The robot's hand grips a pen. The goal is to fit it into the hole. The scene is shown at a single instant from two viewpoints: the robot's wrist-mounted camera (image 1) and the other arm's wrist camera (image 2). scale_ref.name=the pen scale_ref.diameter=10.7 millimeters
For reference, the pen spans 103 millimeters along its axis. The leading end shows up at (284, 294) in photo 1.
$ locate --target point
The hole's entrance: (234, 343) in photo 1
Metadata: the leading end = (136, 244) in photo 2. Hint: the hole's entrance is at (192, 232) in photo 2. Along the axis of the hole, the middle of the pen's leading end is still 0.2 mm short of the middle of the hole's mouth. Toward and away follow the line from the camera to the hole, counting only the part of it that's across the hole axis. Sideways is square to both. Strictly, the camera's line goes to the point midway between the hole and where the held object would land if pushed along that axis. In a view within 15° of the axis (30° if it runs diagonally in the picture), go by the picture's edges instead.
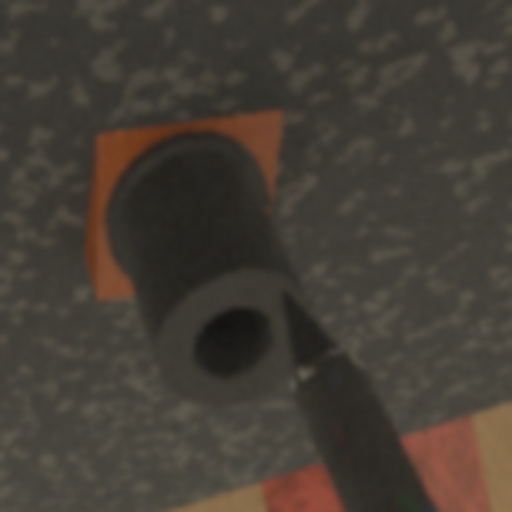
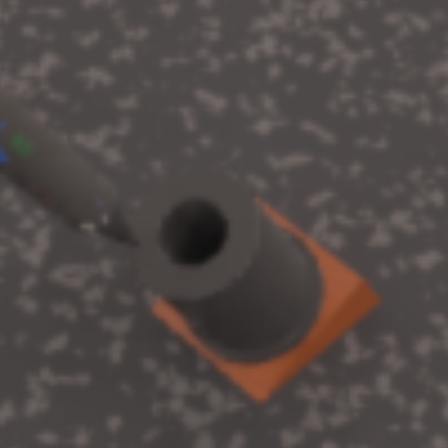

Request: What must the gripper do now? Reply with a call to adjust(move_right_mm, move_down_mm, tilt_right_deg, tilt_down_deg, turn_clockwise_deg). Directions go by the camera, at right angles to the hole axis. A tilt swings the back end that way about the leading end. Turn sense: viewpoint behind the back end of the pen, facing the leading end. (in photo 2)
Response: adjust(11.2, -1.3, 1, 0, 0)
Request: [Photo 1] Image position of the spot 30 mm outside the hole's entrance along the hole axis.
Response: (279, 463)
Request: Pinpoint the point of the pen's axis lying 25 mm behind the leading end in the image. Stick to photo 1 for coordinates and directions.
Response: (331, 390)
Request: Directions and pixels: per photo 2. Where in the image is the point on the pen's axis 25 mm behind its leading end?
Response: (82, 198)
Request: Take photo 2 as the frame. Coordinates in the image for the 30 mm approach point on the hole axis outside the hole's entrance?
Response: (134, 175)
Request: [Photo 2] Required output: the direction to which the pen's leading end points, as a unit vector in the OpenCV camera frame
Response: [0.33, 0.33, 0.88]
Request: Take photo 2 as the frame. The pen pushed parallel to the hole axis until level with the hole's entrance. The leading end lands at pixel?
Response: (136, 244)
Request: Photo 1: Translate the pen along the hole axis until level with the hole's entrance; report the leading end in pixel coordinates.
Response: (284, 293)
